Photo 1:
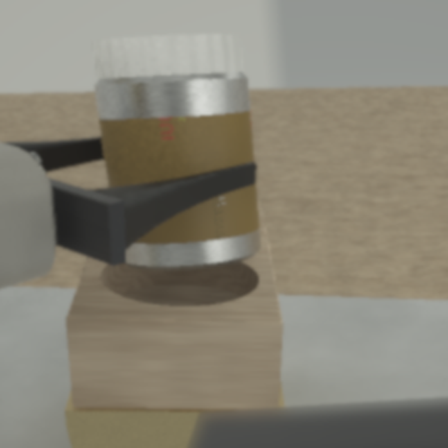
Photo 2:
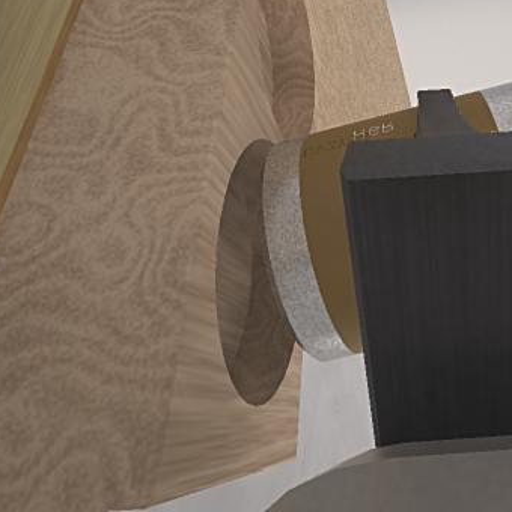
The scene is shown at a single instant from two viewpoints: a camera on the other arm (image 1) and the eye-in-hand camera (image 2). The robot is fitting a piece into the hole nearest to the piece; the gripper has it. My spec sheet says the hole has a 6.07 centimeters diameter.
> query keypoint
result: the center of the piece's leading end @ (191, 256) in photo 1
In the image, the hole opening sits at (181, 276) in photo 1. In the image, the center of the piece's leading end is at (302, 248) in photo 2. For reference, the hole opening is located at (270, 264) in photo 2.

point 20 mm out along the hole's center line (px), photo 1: (180, 225)
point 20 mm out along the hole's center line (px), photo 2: (353, 259)
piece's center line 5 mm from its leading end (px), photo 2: (321, 243)
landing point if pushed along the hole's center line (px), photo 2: (276, 250)
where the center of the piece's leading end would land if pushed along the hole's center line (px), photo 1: (191, 272)
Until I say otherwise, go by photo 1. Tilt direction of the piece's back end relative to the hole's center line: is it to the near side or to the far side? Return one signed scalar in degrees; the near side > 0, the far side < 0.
-9
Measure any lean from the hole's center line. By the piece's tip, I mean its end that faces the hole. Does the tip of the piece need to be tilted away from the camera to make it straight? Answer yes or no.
yes
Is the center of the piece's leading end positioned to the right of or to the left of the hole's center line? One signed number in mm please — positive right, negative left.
4
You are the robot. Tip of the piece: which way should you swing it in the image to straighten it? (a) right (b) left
b
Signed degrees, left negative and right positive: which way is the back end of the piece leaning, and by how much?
-6°
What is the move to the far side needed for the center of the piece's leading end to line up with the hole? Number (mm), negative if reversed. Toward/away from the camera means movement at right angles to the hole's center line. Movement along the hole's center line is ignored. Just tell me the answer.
-5
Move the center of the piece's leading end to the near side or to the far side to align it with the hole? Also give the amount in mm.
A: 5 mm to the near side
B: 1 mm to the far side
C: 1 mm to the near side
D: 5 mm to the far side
A
